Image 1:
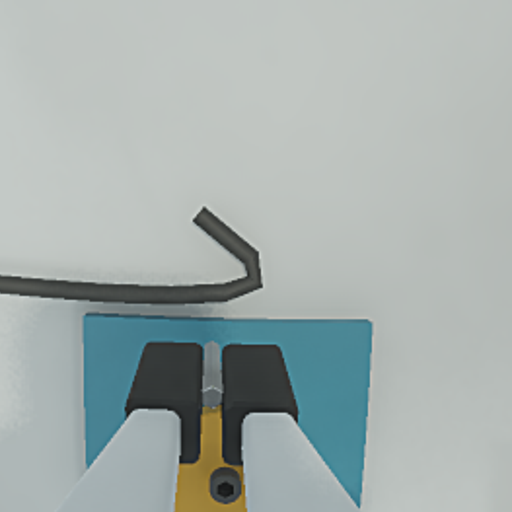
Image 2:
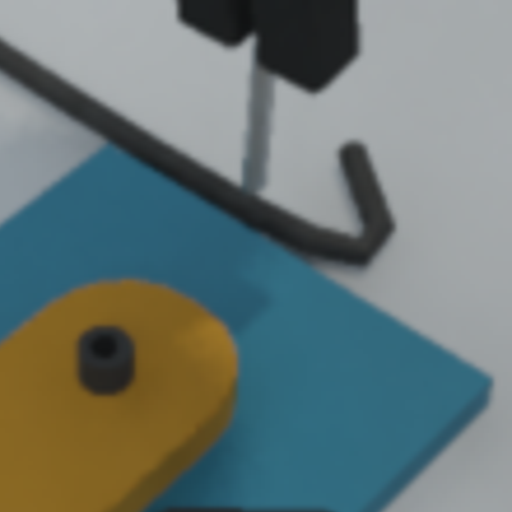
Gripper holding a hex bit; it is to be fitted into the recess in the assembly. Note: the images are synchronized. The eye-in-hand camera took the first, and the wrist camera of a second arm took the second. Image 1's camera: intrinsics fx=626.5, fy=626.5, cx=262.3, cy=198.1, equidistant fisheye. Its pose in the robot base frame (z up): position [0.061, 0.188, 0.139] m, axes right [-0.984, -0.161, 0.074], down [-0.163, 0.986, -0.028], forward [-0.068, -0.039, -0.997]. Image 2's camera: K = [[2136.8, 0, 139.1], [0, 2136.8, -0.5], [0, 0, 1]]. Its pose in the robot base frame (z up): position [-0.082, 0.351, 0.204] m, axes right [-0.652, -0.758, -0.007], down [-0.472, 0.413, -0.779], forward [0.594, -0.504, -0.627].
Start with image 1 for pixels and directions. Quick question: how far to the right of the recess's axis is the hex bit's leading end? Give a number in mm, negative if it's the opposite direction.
-2.2
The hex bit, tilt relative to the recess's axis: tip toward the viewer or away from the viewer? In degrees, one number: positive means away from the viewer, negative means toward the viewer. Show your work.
If it were straight, the hex bit would be seen about 12° from end-on
It's seen about 9° from end-on
Its tail end leans 12 - 9 = 3° toward the viewer, so its tip points away from the viewer
=> 3
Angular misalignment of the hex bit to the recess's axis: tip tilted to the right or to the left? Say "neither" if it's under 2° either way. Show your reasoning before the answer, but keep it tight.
Tip at (211, 348)
30 mm back along its center line: (212, 379)
If it were straight, that would be at (210, 389)
The difference has a component of 1.6 px to the right
At about 6.67 px/mm, that's 1.6 / 6.67 = 0.2 mm
Its tail end leans asin(0.2 / 30) = 0° that way
=> neither
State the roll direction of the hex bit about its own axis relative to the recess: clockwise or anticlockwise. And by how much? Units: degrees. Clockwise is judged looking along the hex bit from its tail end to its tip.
Can't tell exactly from this view: somewhere between 19° clockwise and 16° anticlockwise. I'd look again from closer, or from another side.
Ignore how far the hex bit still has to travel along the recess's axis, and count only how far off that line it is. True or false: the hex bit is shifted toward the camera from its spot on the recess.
True
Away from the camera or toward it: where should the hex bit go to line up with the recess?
Away from it
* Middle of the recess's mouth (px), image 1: (225, 489)
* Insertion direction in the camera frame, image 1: [-0.07, 0.03, 1.00]
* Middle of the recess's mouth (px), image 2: (105, 346)
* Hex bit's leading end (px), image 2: (253, 187)
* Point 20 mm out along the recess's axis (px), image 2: (102, 224)
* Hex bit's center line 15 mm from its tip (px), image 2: (261, 94)
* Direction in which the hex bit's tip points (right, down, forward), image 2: [-0.03, 0.80, 0.60]
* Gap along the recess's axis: 1.1 mm
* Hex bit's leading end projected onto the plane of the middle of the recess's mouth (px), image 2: (253, 193)
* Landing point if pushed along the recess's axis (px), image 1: (211, 347)
